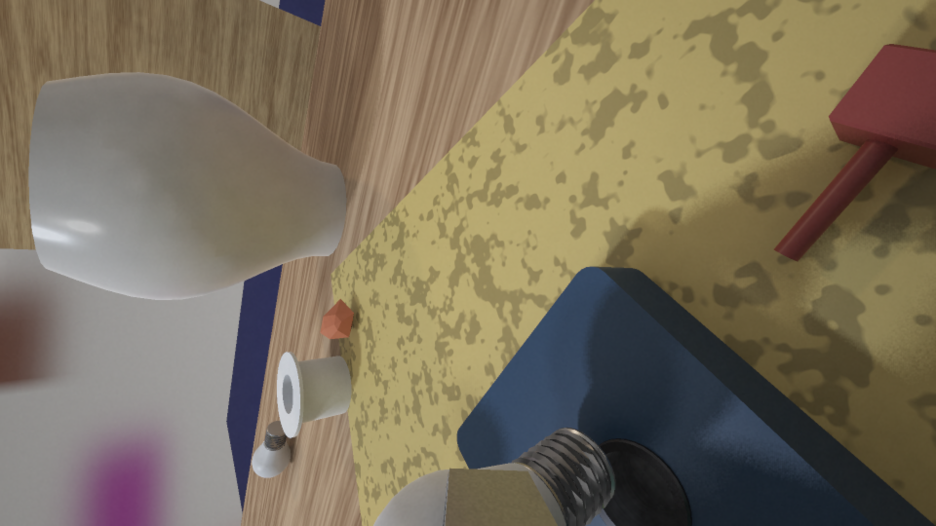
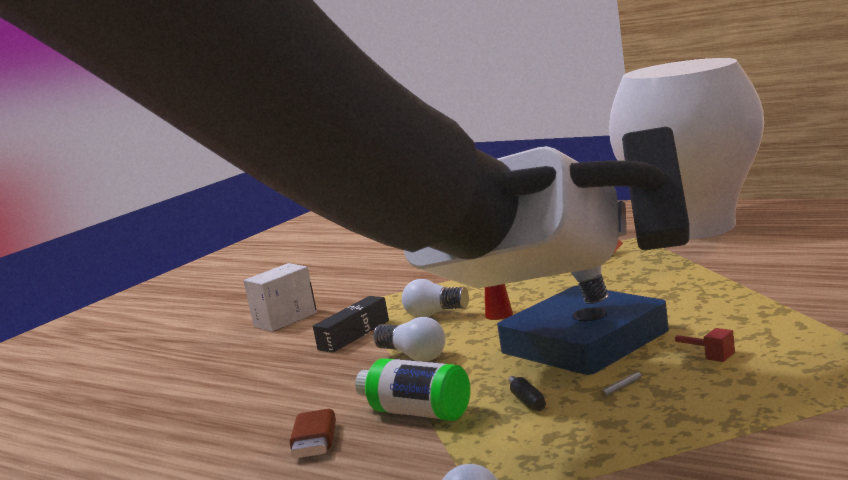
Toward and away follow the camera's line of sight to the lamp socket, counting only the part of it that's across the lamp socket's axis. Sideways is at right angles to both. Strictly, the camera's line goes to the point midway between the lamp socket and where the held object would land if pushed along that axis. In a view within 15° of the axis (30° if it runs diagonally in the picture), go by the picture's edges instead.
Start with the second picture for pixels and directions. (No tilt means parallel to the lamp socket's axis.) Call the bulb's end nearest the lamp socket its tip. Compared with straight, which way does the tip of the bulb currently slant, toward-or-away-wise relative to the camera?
Toward the camera

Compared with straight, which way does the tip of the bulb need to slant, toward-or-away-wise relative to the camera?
Away from the camera

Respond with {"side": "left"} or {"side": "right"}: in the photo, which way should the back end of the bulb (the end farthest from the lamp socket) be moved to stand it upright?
{"side": "right"}

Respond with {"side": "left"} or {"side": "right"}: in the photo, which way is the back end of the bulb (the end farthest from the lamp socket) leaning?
{"side": "left"}

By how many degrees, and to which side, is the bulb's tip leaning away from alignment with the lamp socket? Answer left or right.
11.5 degrees, right

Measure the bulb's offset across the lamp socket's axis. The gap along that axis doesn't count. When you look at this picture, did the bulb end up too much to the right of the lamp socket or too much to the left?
right

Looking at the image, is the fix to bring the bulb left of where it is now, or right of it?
The fix is to bring it left.

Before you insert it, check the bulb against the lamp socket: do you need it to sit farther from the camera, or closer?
Closer

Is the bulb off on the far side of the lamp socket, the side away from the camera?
Yes

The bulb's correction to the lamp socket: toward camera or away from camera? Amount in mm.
Toward camera, 8 mm.
